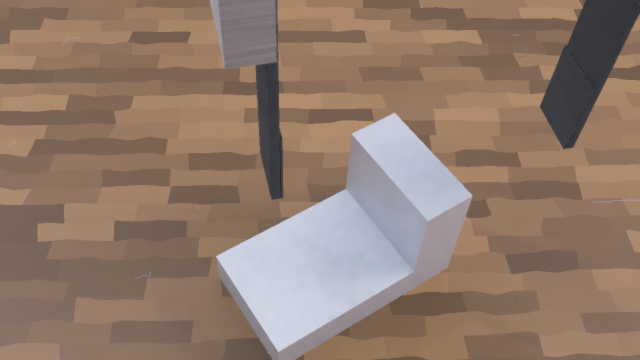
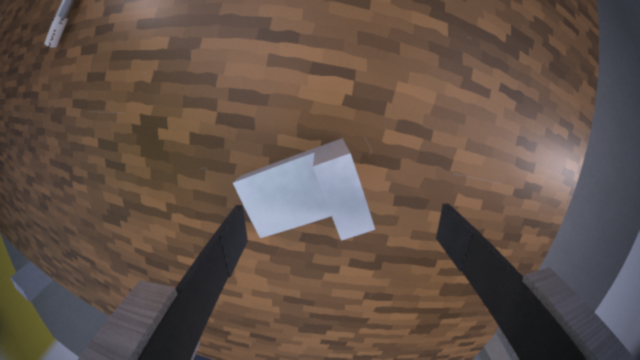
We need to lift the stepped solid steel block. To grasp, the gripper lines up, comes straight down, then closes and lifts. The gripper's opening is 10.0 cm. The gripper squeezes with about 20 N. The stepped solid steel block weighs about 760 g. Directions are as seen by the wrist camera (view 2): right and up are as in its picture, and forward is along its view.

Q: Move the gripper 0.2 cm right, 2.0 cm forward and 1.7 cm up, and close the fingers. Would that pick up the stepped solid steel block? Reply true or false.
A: true
